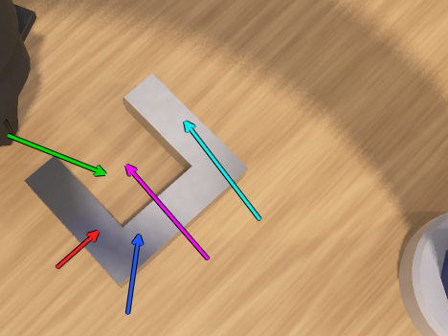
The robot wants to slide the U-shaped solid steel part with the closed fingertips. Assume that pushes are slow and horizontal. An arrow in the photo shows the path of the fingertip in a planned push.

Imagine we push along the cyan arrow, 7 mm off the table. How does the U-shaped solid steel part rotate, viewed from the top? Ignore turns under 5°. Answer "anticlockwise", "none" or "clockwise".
anticlockwise
